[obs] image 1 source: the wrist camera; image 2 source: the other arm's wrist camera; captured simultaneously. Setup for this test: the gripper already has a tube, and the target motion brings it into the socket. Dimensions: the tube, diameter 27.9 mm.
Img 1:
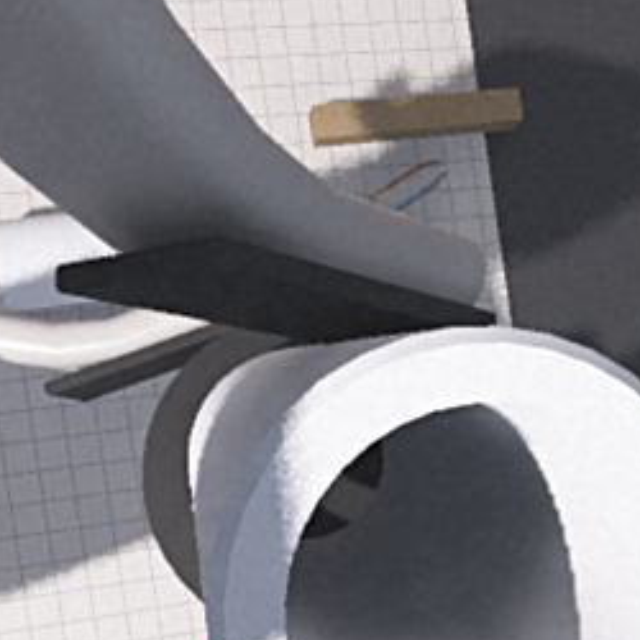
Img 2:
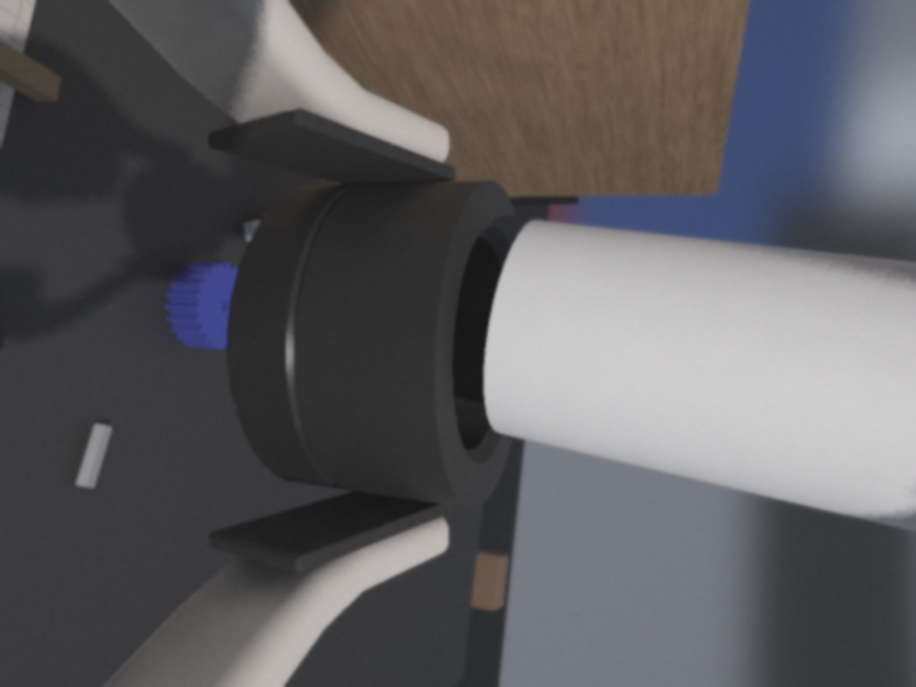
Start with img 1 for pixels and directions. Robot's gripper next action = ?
Swing the tube's back end 7.2 degrees up in the image, pivoting on its tip. Move the tube 1.8 mm right and 2.0 mm down in the image. Then slide it straight in.
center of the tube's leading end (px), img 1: (303, 459)
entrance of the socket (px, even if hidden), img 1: (313, 476)
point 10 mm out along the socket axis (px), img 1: (322, 473)
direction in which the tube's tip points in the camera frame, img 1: [-0.26, -0.11, 0.96]
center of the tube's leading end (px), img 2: (522, 327)
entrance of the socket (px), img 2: (491, 344)
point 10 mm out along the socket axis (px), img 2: (565, 349)
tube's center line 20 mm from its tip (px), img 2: (682, 355)
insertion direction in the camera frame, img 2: [-0.94, -0.05, 0.33]
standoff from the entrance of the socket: 4.4 mm
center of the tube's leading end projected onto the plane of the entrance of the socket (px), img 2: (489, 326)
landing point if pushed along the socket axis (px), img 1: (299, 461)
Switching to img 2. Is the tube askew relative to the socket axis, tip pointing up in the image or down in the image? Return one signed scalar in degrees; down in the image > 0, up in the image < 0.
-6.9
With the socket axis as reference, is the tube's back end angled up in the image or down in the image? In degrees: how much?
6.9 degrees down
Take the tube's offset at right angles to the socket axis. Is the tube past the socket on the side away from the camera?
No
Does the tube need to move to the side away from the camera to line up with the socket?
Yes
